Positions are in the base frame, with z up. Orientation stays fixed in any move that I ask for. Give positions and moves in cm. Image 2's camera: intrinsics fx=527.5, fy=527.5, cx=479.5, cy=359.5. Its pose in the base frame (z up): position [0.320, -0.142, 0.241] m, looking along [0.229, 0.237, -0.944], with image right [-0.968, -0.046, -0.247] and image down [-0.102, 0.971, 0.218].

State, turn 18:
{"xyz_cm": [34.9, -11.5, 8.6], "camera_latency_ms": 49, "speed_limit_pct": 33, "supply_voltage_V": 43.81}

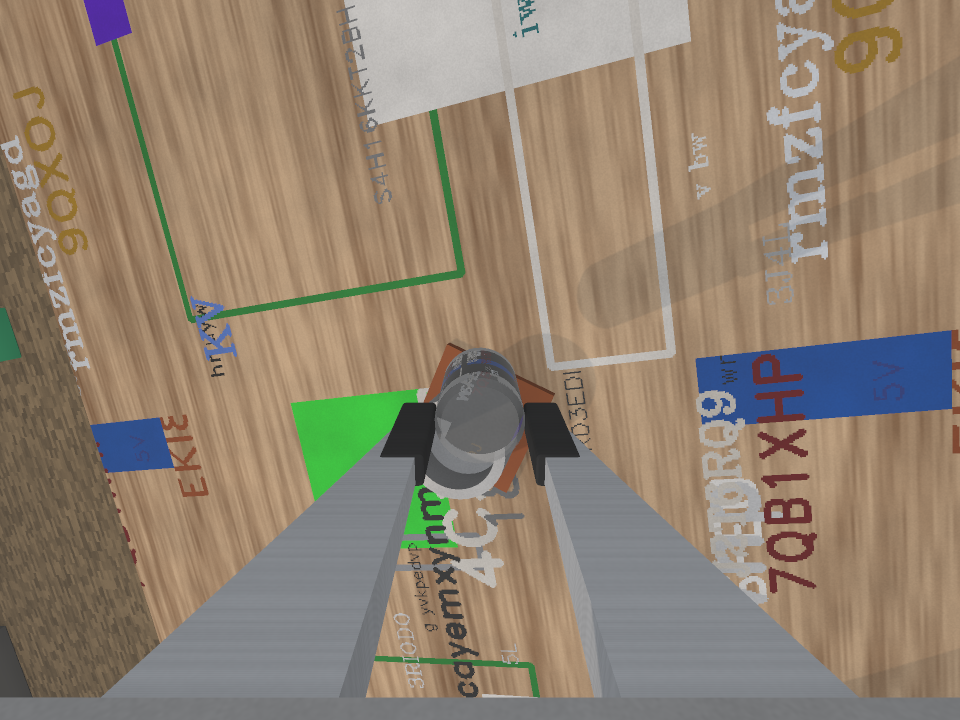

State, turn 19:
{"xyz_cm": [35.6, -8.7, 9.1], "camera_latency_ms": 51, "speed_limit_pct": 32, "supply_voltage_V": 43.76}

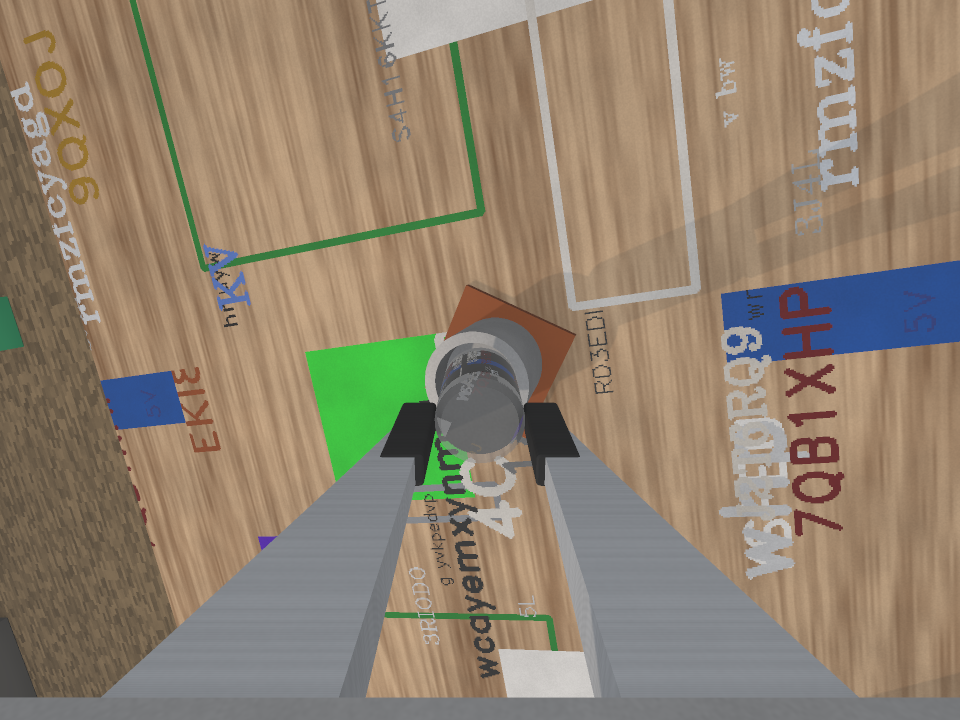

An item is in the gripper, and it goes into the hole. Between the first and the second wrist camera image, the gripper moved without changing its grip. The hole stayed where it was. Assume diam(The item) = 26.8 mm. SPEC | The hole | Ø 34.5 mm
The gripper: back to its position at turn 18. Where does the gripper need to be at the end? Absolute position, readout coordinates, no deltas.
[34.9, -11.5, 8.6]
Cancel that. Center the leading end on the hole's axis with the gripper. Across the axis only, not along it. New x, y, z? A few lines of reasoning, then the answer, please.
Now at [35.6, -8.7, 9.1]
Move by [0.5, 0.6, 0.0]
x: 35.6 + 0.5 = 36.1
y: -8.7 + 0.6 = -8.1
z: 9.1 + 0.0 = 9.1
Answer: [36.1, -8.1, 9.1]
